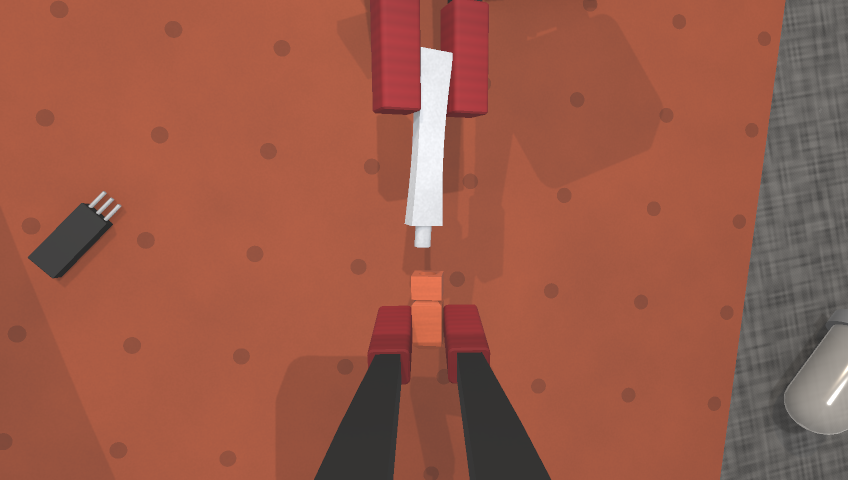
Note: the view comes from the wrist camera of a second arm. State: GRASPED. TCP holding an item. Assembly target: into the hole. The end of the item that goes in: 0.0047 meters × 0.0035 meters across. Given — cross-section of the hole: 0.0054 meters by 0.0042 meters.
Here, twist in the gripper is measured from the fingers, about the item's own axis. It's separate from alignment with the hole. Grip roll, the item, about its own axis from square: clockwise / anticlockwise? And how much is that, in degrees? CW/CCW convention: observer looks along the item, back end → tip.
Hard to tell from this view: probably between 19.0° clockwise and 10.0° anticlockwise. I'd look again from closer, or from another side.
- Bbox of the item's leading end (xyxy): [414, 245, 430, 247]
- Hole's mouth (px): (427, 273)
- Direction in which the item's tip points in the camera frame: [-0.06, 0.98, 0.17]
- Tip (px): (422, 246)
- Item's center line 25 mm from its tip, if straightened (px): (421, 158)

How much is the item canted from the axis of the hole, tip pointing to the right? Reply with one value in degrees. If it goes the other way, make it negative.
-3.8

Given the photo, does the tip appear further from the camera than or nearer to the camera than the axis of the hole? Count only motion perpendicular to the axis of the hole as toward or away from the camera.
Nearer

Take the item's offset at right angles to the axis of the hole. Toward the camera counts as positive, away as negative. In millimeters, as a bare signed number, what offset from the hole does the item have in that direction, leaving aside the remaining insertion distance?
8.8

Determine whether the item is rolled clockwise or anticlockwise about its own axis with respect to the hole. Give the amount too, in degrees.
Unclear from this view: probably between 29.0° anticlockwise and 58.0° anticlockwise. I'd look again from closer, or from another side.
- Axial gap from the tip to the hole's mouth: 10.2 mm

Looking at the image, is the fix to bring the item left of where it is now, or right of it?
The fix is to bring it right.
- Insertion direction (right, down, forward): [0.01, 0.99, 0.16]
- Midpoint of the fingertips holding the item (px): (431, 113)
